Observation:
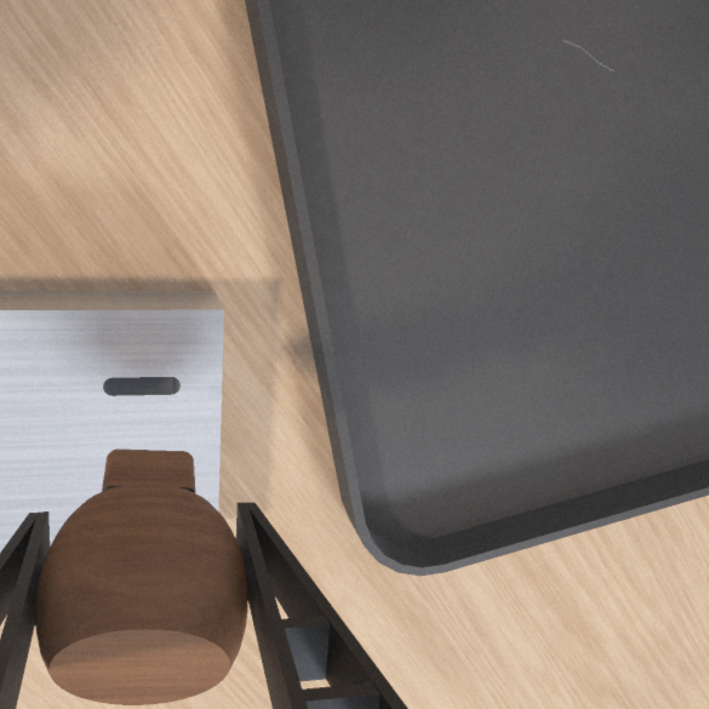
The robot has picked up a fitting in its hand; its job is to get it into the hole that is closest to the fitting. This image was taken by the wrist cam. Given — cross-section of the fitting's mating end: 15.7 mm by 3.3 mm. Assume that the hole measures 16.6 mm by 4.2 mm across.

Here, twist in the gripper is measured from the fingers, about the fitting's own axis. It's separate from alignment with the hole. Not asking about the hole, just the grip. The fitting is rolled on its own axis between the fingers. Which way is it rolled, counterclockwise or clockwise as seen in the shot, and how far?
Clockwise, 3°
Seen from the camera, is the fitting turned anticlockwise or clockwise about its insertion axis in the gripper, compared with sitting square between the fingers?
Clockwise
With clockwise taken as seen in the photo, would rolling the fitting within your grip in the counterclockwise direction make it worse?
No
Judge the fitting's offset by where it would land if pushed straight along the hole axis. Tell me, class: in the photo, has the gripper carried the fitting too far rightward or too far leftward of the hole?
It has carried it too far rightward.
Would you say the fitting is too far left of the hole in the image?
No
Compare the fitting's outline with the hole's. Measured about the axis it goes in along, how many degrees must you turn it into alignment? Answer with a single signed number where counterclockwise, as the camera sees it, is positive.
+3 degrees
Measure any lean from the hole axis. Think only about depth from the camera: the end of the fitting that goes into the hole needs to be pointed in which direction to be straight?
Away from the camera
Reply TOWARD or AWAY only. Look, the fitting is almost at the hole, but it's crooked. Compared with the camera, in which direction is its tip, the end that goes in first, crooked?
TOWARD
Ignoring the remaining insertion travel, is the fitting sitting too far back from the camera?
Yes.
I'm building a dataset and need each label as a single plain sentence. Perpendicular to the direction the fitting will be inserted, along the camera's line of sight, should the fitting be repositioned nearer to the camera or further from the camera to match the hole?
It should be repositioned nearer to the camera.
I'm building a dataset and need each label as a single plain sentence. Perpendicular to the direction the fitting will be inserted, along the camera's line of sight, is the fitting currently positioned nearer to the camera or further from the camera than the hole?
It is positioned further from the camera.
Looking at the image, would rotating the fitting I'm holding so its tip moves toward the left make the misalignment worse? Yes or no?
No
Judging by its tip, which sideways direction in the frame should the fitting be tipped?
Left
